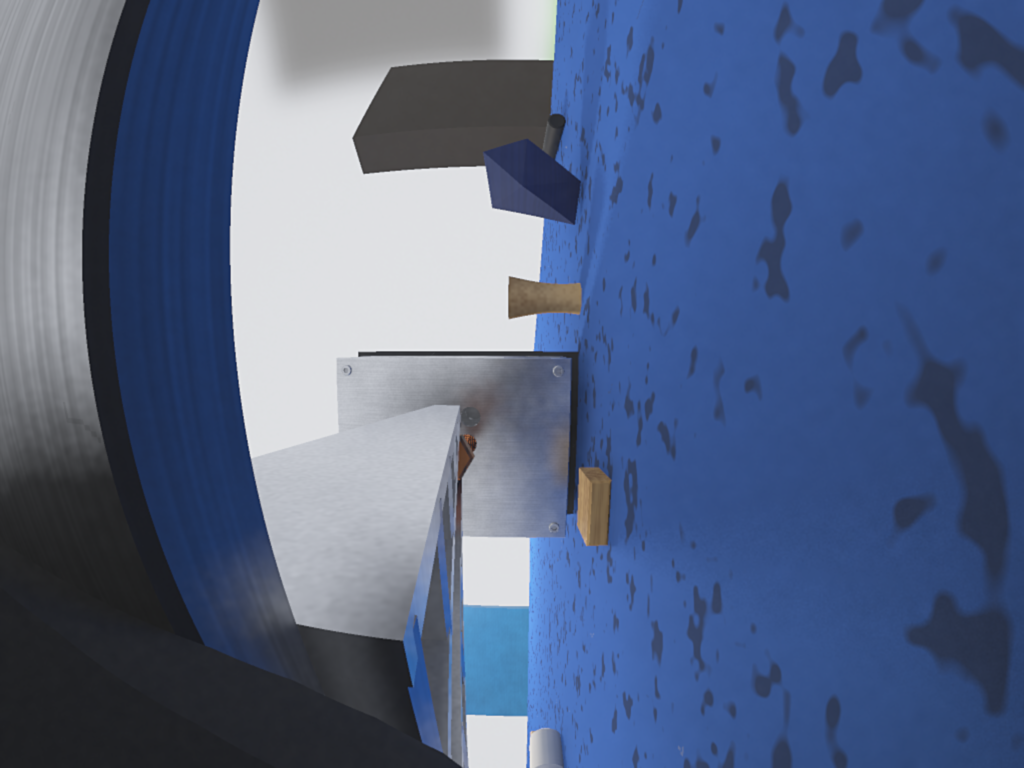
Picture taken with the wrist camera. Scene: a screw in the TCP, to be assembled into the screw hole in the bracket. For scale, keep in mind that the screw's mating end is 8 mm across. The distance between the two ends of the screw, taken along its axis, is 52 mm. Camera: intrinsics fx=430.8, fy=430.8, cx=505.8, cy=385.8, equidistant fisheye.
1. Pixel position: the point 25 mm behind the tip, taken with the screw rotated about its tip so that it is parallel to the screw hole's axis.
(459, 460)
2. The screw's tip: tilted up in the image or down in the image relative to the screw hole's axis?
Down
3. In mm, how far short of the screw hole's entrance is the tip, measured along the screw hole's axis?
Unclear from nearly end-on: about 1 to 20 mm. A look from the side would help.
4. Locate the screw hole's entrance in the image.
(470, 416)
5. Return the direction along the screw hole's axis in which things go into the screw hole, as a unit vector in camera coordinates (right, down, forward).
[0.02, -0.09, 1.00]
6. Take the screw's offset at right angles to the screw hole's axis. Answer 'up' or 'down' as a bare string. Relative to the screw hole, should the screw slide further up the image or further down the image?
up
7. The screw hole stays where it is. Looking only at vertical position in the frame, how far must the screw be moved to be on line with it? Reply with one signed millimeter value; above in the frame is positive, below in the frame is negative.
+9 mm
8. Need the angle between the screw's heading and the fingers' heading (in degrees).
17 deg
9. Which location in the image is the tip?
(467, 444)
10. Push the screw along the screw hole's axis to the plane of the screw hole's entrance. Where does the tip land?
(470, 437)
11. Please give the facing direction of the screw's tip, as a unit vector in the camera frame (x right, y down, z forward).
[0.01, 0.06, 1.00]
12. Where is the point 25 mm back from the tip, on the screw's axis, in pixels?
(459, 449)
